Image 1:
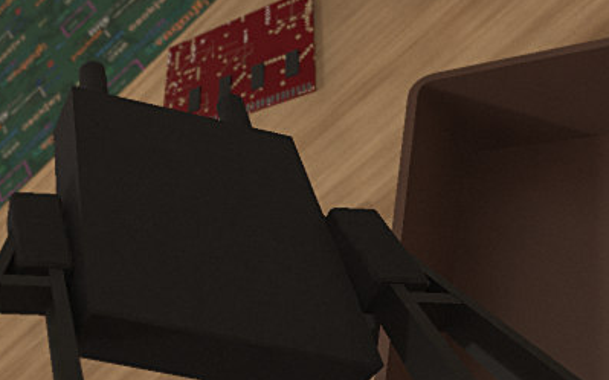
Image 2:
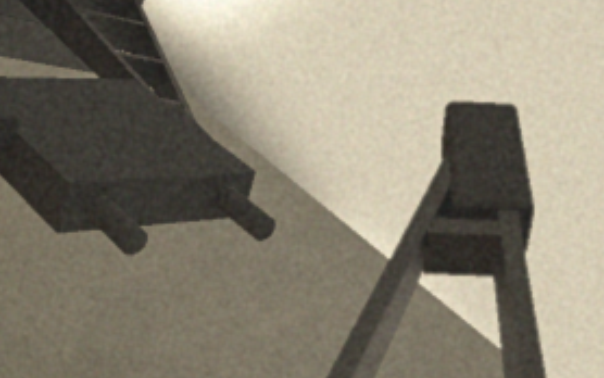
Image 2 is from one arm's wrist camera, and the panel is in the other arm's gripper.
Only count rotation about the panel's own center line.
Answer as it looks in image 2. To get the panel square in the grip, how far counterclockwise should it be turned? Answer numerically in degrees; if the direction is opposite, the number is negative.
-9
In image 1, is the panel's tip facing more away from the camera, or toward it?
away
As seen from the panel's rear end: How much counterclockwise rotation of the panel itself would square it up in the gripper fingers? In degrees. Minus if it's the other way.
9
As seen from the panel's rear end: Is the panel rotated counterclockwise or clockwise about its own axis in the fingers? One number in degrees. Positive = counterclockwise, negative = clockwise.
-9
